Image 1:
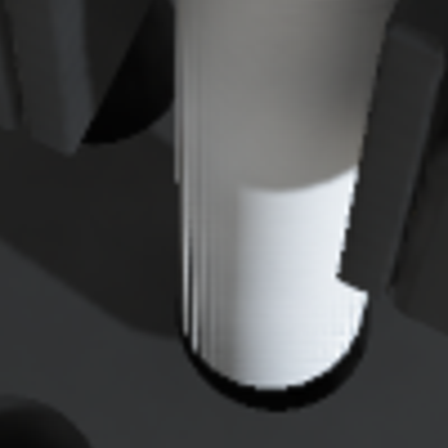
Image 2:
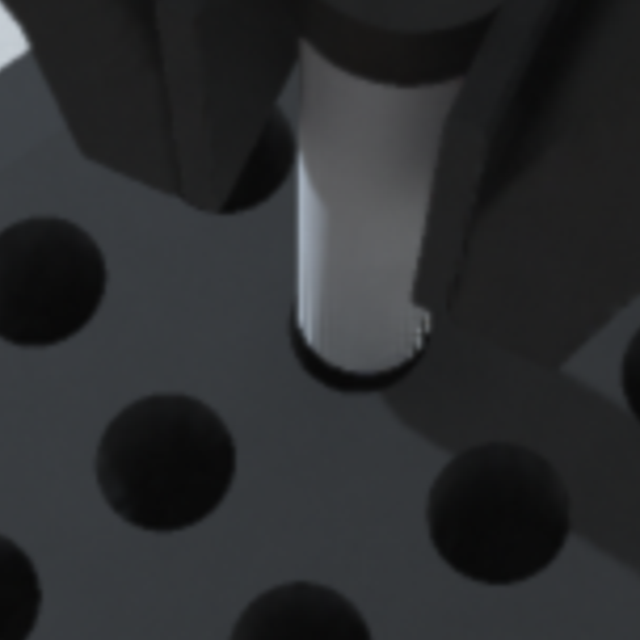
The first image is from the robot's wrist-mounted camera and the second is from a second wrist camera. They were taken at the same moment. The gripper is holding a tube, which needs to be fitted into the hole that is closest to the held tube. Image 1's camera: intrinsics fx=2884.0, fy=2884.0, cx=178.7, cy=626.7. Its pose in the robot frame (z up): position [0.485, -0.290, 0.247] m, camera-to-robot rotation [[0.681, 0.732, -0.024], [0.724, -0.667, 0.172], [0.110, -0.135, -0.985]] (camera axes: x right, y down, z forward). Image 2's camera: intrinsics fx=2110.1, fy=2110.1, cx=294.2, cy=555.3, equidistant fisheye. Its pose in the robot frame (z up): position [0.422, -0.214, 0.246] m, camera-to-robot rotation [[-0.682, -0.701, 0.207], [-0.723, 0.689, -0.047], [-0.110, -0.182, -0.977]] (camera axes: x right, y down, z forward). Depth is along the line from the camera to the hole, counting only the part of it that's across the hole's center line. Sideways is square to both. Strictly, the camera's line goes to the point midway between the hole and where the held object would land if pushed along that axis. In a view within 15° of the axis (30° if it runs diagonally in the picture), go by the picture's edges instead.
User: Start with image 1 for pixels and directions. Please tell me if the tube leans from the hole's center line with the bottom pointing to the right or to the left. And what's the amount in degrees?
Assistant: Right, 6°
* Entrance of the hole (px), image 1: [274, 315]
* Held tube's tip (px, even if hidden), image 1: [270, 302]
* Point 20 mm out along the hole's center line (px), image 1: [324, 230]
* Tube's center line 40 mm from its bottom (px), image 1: [295, 79]
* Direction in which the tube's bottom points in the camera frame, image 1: [0.00, 0.16, 0.99]
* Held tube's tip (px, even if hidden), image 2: [365, 310]
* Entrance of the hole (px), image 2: [359, 325]
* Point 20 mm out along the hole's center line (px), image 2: [338, 252]
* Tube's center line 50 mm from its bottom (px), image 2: [390, 94]
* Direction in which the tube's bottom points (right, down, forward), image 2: [0.00, 0.16, 0.99]
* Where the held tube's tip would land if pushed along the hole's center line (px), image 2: [368, 323]
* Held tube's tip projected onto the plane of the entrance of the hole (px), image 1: [261, 317]
